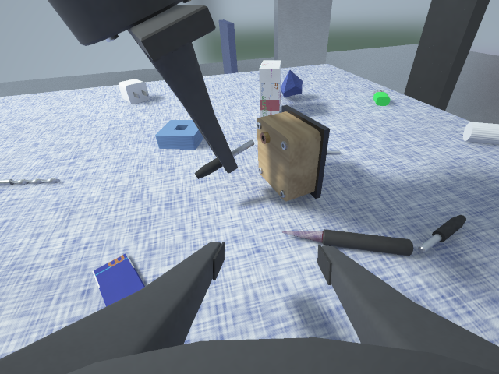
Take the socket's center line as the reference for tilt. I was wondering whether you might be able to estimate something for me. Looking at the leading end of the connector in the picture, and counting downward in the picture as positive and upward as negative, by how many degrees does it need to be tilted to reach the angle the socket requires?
+16.4°
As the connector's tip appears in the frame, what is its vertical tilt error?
Tip tilted up
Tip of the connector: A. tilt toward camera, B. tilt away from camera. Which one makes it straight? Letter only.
B
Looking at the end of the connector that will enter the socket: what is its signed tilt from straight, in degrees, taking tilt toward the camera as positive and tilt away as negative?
9.3°
